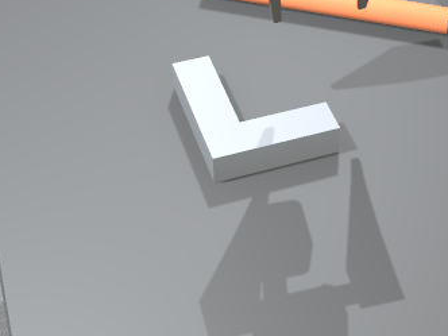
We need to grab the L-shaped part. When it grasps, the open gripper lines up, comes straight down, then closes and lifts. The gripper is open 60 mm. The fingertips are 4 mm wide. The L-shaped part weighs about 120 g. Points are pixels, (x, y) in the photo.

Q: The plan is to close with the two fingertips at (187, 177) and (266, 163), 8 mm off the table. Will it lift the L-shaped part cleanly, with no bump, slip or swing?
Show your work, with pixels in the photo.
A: Way in: a finger hits the L-shaped part at (267, 146).
Answer: No
